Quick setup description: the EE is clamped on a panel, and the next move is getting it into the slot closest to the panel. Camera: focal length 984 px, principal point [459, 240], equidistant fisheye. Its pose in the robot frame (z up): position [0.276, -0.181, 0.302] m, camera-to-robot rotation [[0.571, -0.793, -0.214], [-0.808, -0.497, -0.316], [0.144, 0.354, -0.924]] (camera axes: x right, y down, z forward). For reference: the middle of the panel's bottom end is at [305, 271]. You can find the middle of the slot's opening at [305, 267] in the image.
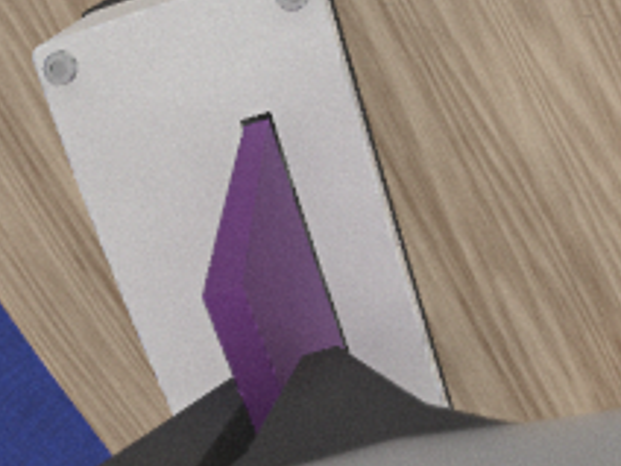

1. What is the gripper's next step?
It's lined up and straight, so push it straight in.
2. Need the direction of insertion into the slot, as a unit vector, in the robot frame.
[0.00, 0.00, -1.00]
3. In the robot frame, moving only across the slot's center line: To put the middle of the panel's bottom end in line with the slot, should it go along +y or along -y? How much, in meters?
+y, 0.0003 m
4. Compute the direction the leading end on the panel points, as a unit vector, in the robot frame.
[0.00, 0.00, -1.00]
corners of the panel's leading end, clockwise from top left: [243, 126], [268, 118], [362, 400], [340, 407]
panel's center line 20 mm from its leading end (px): [305, 312]
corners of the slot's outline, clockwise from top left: [239, 120], [270, 110], [366, 398], [338, 406]
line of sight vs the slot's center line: 22°
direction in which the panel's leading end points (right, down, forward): [-0.15, -0.35, 0.92]
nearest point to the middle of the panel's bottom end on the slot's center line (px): [305, 270]
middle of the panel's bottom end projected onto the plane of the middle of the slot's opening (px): [305, 269]
